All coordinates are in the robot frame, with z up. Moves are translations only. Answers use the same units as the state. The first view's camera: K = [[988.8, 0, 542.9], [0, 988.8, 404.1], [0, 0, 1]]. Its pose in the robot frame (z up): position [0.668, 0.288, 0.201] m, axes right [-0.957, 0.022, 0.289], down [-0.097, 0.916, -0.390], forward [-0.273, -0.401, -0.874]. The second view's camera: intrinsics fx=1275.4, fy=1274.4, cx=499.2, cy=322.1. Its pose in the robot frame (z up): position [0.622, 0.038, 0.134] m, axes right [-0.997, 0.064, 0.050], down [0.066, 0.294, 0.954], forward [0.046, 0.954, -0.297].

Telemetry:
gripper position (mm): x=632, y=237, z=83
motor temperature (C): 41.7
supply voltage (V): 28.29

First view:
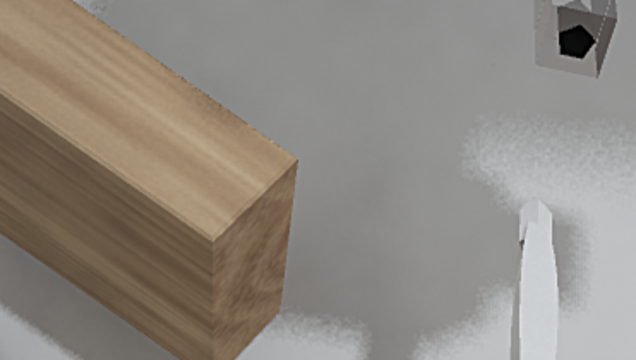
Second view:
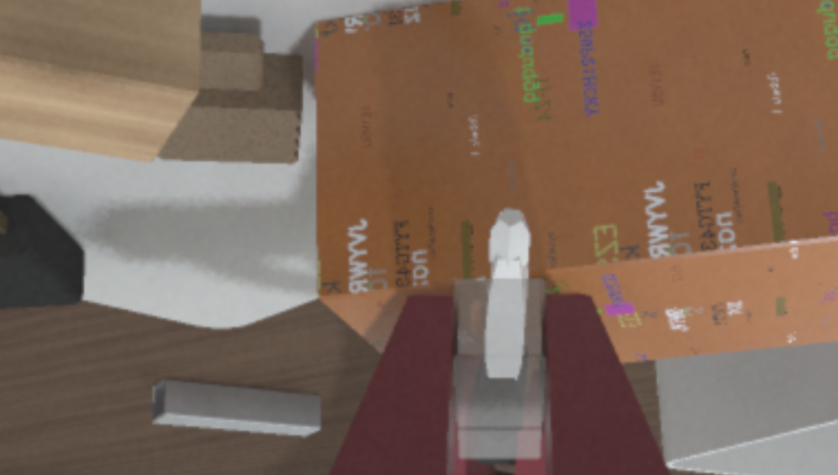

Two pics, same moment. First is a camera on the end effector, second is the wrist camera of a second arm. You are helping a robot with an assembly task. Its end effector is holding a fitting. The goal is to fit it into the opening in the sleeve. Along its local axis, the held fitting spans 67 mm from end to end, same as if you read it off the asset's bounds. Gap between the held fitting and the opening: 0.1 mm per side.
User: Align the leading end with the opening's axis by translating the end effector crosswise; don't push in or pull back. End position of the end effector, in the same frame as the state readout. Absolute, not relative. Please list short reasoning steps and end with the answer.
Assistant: Now at x=632, y=237, z=83
Move by x=2, y=-7, z=29
x: 632 + 2 = 634
y: 237 - 7 = 230
z: 83 + 29 = 112
Answer: x=634, y=230, z=112
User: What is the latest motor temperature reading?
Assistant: 41.7 C
